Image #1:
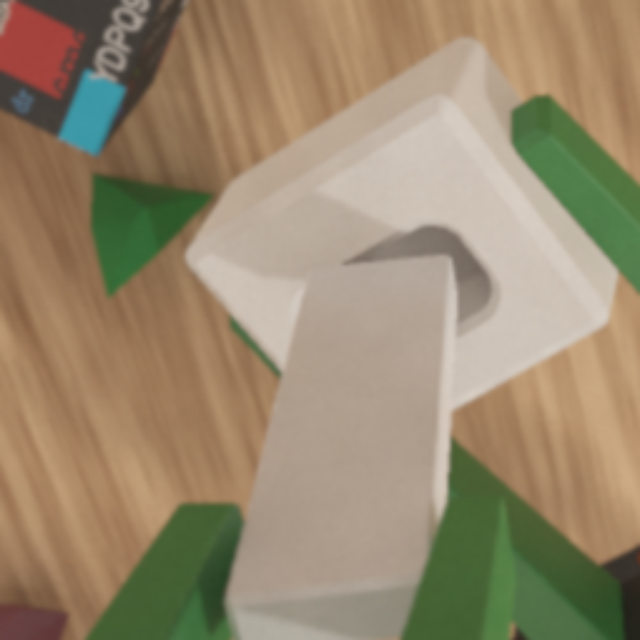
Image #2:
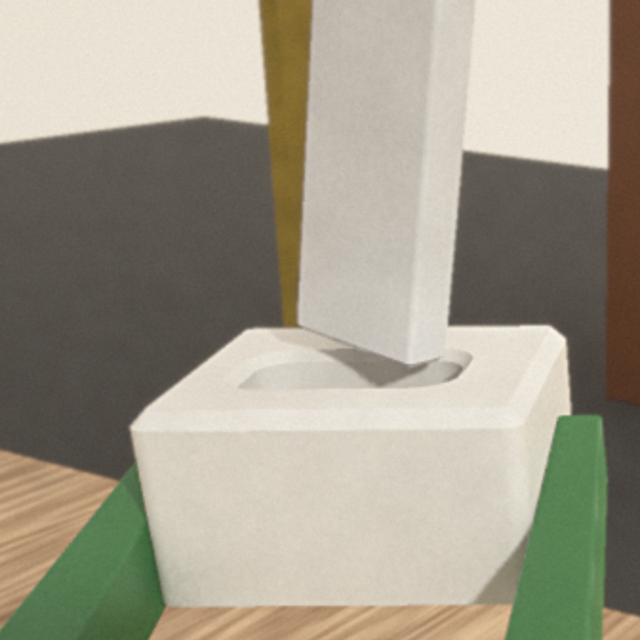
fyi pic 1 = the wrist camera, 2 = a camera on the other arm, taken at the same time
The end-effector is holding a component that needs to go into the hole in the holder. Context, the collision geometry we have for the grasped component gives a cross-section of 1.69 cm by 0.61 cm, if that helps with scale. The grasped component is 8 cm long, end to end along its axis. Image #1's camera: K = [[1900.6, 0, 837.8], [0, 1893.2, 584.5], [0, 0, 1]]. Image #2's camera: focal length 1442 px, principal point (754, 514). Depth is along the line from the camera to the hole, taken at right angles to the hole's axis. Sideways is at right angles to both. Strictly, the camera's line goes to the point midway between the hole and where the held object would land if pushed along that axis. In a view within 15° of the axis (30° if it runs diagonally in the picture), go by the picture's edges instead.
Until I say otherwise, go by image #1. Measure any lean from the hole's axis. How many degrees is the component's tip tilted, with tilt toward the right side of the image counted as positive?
-5°
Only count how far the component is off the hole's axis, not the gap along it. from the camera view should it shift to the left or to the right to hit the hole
to the right
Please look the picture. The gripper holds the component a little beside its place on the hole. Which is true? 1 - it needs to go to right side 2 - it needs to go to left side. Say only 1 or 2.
1
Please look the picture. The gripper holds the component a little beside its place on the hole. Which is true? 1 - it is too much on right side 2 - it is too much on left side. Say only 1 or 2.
2
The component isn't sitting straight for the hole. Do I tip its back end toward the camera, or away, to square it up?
Away
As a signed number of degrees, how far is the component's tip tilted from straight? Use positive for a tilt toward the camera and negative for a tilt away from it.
-9°
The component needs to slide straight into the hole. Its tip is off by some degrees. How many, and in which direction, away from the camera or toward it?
9 degrees, away from the camera.
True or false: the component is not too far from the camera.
True
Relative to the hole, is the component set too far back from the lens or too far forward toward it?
Too far forward toward the lens, 3 mm.
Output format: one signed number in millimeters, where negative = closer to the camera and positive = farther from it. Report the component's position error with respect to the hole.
-3
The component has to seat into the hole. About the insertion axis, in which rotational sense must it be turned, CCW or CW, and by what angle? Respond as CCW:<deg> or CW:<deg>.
CCW:28
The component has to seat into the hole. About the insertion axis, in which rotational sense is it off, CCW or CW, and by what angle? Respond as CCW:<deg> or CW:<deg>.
CW:28
